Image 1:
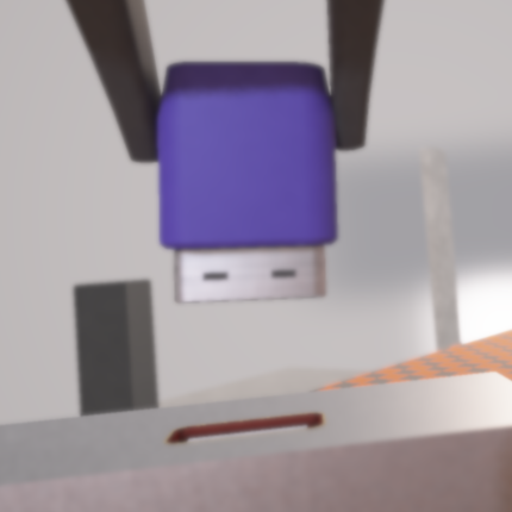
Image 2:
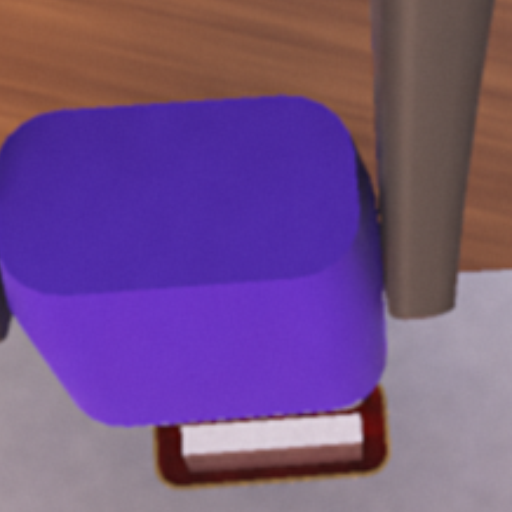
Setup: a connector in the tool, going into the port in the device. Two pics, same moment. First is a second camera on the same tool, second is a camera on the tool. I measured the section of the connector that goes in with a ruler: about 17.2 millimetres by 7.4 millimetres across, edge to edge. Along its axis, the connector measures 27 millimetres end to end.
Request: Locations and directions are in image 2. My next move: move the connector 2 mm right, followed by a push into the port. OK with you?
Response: No. Tilt the connector's rear end 3° right, pivoting on its leading end. Then make that move, and slide it straight in.
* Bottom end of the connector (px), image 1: (252, 298)
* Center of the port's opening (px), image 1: (247, 427)
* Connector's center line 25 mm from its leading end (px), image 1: (248, 90)
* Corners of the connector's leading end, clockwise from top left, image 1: (171, 304), (183, 299), (324, 294), (326, 297)
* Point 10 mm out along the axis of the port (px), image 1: (241, 341)
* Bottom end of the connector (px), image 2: (238, 367)
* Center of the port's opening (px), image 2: (272, 431)
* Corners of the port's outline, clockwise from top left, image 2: (154, 391), (381, 376), (389, 471), (158, 488)
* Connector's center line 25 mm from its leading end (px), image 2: (183, 210)
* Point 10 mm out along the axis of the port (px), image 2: (265, 390)
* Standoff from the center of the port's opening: 15 mm
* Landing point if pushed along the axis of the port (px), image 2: (250, 431)
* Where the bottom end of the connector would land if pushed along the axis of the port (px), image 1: (261, 426)

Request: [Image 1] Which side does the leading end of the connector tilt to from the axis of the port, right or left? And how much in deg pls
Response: Left, 3°

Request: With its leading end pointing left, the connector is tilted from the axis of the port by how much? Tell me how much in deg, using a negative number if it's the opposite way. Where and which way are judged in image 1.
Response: 3
